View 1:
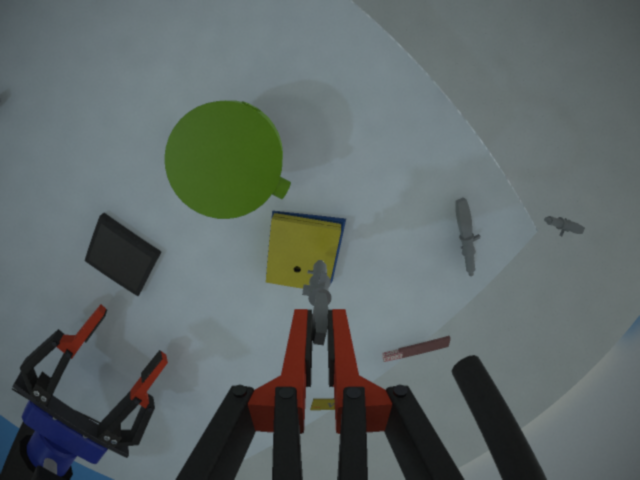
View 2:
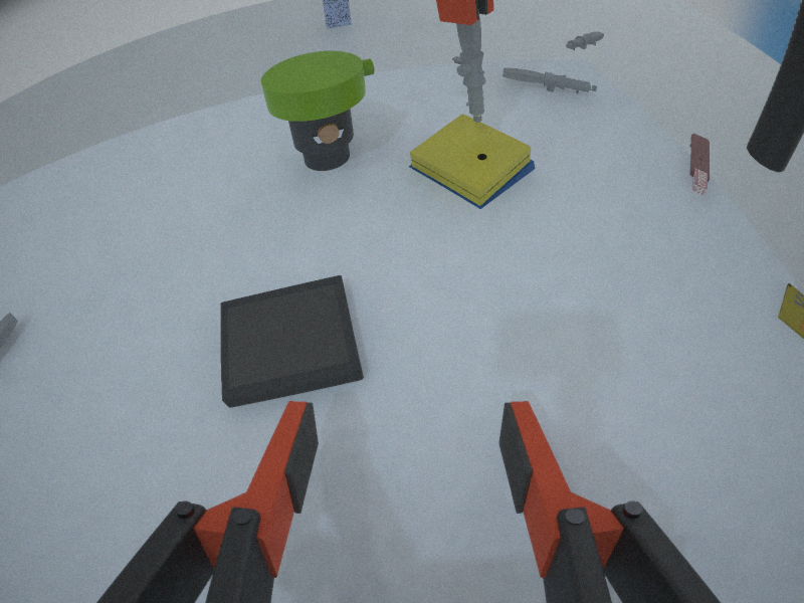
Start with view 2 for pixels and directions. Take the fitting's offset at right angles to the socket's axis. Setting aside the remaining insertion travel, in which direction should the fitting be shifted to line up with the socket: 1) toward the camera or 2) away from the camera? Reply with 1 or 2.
1
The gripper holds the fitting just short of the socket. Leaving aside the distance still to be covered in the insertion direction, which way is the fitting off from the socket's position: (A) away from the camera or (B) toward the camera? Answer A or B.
A
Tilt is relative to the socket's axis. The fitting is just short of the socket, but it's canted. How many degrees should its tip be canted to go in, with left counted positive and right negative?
+2°
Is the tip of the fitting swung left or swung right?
It's swung right.
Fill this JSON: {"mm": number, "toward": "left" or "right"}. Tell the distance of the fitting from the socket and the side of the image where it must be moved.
{"mm": 2, "toward": "right"}
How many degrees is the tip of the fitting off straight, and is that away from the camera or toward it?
4°, toward the camera
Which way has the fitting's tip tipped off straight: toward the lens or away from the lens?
Toward the lens, by 4°.
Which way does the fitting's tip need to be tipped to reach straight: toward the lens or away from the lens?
Away from the lens, by 4°.
